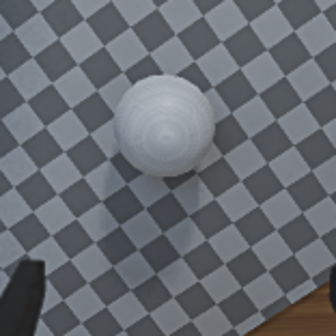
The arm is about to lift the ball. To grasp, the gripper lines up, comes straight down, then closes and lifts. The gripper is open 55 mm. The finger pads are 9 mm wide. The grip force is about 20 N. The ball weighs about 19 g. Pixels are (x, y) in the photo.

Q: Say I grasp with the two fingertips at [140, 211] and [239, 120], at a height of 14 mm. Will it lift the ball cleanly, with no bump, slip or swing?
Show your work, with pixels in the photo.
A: Way in: clear.
The fingers overlap it by 17 mm from their tips.
They only catch its edge, so the first finger pushes it aside.
Answer: No.
